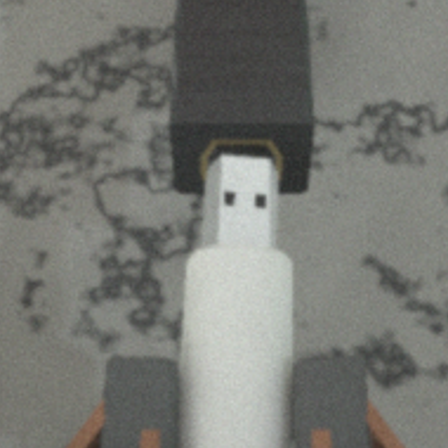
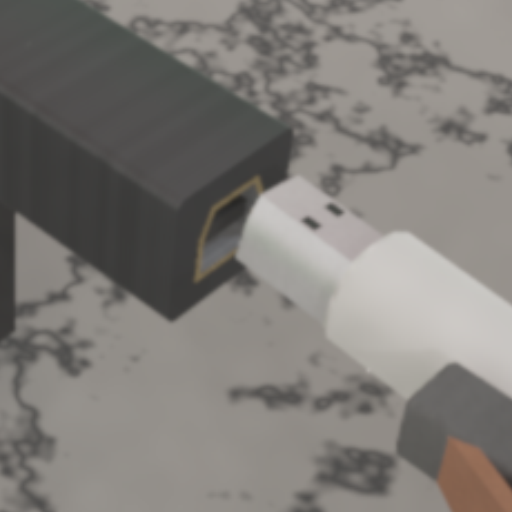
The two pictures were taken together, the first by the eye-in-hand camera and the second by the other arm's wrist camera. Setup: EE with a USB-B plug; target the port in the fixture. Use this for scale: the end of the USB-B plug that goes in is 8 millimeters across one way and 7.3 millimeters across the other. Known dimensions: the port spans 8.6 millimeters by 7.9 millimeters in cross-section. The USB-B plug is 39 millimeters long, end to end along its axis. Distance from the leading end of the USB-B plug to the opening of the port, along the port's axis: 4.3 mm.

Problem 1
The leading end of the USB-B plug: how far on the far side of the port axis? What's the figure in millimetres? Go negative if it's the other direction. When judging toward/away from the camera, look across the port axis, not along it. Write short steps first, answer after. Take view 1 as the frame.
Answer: View 1: tip at [242, 170], port at [241, 160]
View 2: tip at [269, 212], port at [231, 225]
Let g be the gap along the axis, d the offset away from view 1's camera, and s the offset to the right in view 1
s ≈ 0.1 mm
In view 1 it looks 1.2 mm out along the axis: 0.84 g + 0.54 d = 1.2
In view 2 it looks -3.0 mm across the axis (down is positive): 0.65 d - 0.76 s = -3.0
Solving: g = 4.3 mm, d = -4.5 mm
So: -4.5

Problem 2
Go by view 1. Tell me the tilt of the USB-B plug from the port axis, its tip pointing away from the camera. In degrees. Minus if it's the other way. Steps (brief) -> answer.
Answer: If it were straight, the USB-B plug would be seen about 58° from end-on
It's seen about 61° from end-on
Its rear end leans 61 - 58 = 3° away from the camera, so its tip points toward the camera
So: -3

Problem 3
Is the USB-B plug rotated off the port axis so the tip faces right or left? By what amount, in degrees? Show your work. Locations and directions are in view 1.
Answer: Tip at [242, 170]
30 mm back along its center line: [234, 417]
If it were straight, that would be at [243, 413]
The difference has a component of 8.7 px left
At about 9.81 px/mm, that's 8.7 / 9.81 = 0.9 mm
Its rear end leans asin(0.9 / 30) = 2° that way, so its tip points right
So: right, 2 degrees

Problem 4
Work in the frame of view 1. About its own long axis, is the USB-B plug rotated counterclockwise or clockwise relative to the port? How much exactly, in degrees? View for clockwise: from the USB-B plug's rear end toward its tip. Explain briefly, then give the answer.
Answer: Across its tip, its midline runs from [208, 167] to [275, 173]
Matched to the port, that would run from [208, 169] to [276, 171]
So it's rolled about 7° clockwise
So: clockwise, 7 degrees
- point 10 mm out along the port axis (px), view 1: [241, 231]
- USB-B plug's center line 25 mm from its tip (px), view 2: [475, 365]
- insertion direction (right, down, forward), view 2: [-0.73, -0.48, 0.49]
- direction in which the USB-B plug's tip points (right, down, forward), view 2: [-0.71, -0.53, 0.46]
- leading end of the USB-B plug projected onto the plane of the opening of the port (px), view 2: [235, 191]
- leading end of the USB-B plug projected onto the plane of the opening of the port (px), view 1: [242, 140]

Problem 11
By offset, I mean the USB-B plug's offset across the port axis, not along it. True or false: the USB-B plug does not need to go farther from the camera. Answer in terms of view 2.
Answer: False

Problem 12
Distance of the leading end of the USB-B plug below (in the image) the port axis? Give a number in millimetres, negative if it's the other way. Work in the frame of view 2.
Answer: -3.1

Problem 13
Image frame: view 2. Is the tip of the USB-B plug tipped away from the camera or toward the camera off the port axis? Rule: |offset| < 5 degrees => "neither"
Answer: neither
